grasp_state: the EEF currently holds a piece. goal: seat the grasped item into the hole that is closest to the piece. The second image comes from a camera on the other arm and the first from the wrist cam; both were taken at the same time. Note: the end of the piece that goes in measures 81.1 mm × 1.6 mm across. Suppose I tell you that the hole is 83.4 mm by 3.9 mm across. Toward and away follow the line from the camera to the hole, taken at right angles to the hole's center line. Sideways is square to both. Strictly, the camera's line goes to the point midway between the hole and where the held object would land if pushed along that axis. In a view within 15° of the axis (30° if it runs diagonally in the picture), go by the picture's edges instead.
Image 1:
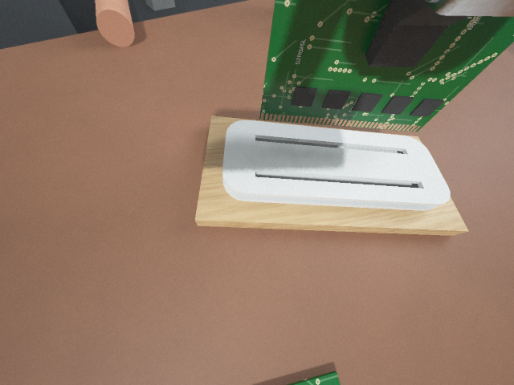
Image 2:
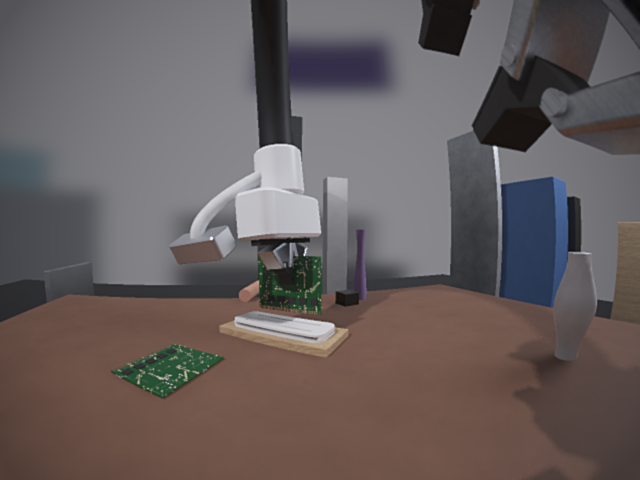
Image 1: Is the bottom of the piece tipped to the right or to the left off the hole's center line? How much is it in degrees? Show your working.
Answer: Bottom at (340, 125)
20 mm back along its center line: (363, 86)
If it were straight, that would be at (365, 87)
The difference has a component of 1.8 px to the left
At about 2.51 px/mm, that's 1.8 / 2.51 = 0.7 mm
Its top leans asin(0.7 / 20) = 2° that way, so its bottom points to the right
So: right, 2 degrees
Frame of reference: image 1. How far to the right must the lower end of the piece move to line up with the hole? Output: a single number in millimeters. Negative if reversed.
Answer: 2.9
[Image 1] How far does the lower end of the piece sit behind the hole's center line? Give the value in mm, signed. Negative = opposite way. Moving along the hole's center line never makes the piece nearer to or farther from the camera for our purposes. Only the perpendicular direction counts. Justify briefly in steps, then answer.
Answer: Image 1: bottom at (340, 125), hole at (334, 144)
Image 2: bottom at (288, 311), hole at (286, 319)
Let g be the gap along the axis, d the offset away from image 1's camera, and s the offset to the right in image 1
s ≈ -2.9 mm
In image 1 it looks 9.2 mm out along the axis: 0.77 g + 0.64 d + 0.01 s = 9.2
In image 2 it looks 2.4 mm across the axis (right is positive): 0.91 d + 0.41 s = 2.4
Solving: g = 8.7 mm, d = 3.9 mm
So: 3.9
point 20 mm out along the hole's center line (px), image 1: (356, 113)
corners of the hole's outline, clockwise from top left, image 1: (255, 134), (405, 148), (408, 154), (255, 140)
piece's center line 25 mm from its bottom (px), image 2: (288, 290)
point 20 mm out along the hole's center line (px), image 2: (286, 303)
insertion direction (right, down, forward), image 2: [-0.01, 1.00, 0.02]
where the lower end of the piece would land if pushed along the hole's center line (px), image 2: (288, 318)
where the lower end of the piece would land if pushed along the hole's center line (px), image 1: (332, 137)
